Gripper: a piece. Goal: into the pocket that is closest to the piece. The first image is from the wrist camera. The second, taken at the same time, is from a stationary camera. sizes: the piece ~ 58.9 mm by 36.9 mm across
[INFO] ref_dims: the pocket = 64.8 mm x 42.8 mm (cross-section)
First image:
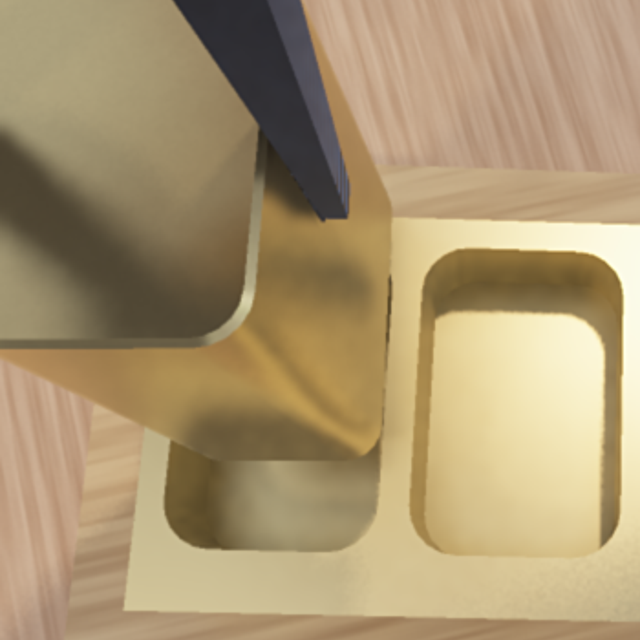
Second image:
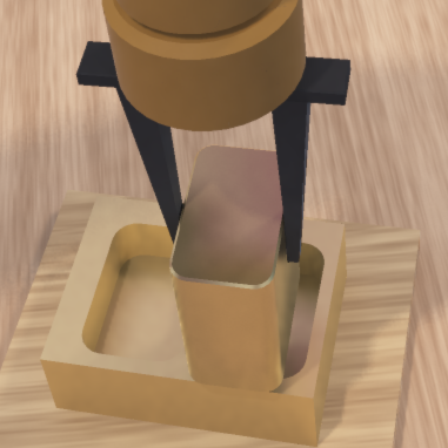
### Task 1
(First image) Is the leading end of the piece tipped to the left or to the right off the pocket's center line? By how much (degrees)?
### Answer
Right, 1.5°
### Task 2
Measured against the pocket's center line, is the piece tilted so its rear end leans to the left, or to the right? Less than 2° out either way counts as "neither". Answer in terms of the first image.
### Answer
neither
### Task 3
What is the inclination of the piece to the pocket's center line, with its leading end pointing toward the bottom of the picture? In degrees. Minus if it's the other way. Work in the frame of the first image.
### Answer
2.7
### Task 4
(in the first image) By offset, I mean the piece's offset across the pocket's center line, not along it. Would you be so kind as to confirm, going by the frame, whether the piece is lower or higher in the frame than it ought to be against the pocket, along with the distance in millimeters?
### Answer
Higher, 14 mm
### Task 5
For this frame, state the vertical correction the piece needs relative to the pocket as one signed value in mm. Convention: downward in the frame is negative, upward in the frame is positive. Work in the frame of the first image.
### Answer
-14 mm
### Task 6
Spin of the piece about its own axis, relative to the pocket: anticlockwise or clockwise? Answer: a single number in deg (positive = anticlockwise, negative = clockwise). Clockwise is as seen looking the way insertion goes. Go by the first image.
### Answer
1.4
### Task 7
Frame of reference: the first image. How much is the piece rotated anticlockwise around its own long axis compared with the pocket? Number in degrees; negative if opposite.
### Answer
1.4
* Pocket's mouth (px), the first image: x=280, y=391
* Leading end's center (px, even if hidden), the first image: x=295, y=316
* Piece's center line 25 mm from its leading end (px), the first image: x=253, y=269
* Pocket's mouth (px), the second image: x=263, y=304
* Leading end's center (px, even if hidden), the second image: x=245, y=321
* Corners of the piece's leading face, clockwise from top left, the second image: x=215, y=255, x=299, y=264, x=278, y=392, x=188, y=381
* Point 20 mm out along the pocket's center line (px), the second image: x=260, y=275
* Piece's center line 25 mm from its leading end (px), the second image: x=241, y=287
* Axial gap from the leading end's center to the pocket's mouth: 8 mm
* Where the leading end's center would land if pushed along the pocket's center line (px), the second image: x=247, y=331
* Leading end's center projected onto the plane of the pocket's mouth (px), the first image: x=305, y=327
